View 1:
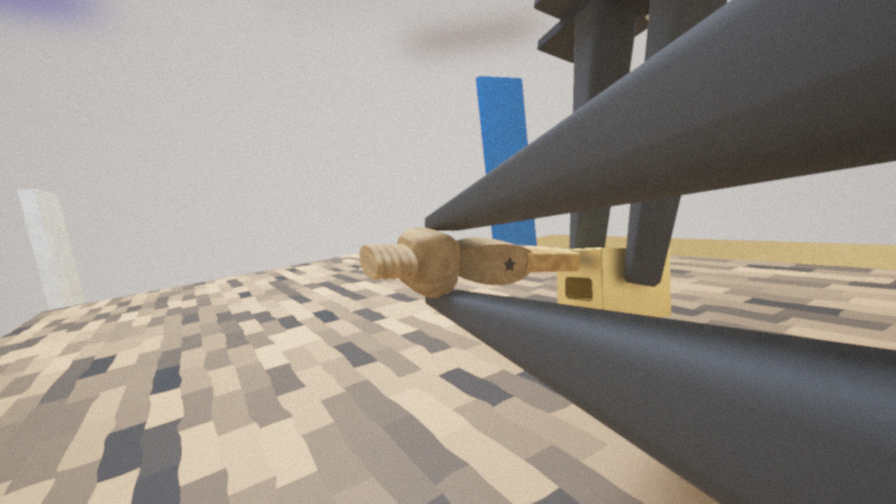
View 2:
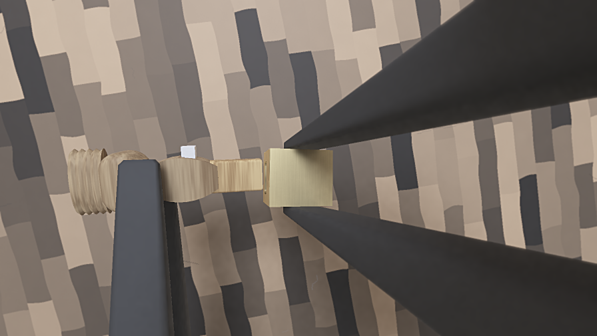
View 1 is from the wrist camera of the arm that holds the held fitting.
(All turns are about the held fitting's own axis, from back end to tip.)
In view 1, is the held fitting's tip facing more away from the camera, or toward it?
away
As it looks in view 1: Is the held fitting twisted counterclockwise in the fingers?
no
